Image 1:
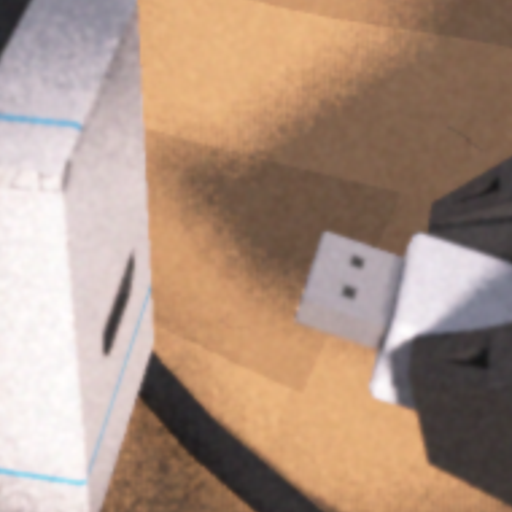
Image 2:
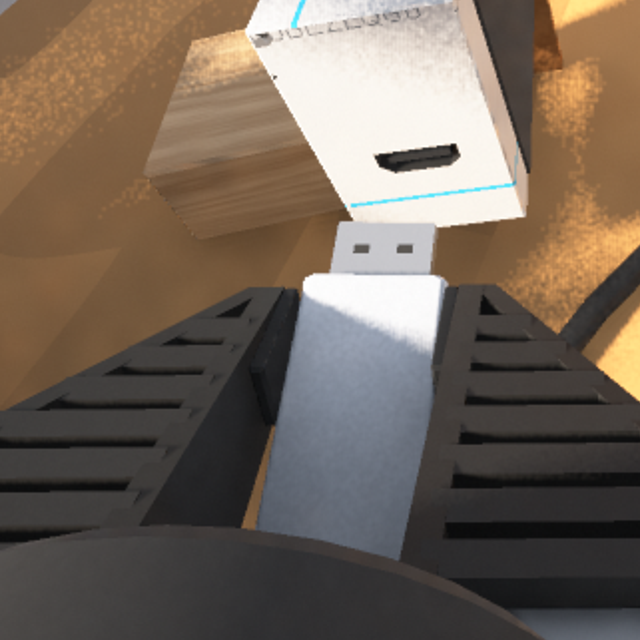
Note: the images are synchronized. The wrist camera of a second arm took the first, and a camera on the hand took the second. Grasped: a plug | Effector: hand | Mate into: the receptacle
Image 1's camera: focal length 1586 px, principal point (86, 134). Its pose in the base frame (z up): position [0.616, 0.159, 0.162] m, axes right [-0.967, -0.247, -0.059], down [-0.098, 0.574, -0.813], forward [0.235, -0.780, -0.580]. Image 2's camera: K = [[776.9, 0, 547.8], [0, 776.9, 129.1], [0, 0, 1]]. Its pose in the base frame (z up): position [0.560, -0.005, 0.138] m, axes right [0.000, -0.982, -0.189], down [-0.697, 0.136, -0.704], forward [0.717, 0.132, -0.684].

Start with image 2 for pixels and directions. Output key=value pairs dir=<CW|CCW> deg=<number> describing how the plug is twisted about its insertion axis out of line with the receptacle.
dir=CW deg=10

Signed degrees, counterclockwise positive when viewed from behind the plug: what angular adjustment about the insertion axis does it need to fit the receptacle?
+10

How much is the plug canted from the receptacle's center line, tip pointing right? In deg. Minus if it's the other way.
-2

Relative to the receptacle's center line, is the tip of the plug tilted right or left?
left

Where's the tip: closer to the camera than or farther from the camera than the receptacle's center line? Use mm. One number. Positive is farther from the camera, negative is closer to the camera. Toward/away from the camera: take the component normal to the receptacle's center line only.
-6.1

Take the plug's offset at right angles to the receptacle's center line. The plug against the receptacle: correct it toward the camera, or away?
away

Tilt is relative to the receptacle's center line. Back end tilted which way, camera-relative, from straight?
Away from the camera.

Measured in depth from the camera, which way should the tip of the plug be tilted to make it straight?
Away from the camera
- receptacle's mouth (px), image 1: (119, 306)
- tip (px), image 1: (307, 280)
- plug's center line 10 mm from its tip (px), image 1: (400, 313)
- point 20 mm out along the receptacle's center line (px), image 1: (303, 330)
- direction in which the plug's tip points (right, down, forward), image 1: [-0.94, -0.32, 0.15]
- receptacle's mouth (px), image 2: (418, 159)
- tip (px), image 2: (390, 227)
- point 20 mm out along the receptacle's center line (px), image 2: (403, 254)
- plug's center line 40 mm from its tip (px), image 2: (346, 533)
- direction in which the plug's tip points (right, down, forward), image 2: [0.02, -0.85, 0.53]
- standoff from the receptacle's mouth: 20.2 mm
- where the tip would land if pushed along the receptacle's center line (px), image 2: (408, 132)
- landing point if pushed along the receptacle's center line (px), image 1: (116, 258)

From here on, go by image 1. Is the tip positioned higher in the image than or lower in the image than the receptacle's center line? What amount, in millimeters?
higher, 5.1 mm

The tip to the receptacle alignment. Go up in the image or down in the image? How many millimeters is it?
down, 5.1 mm
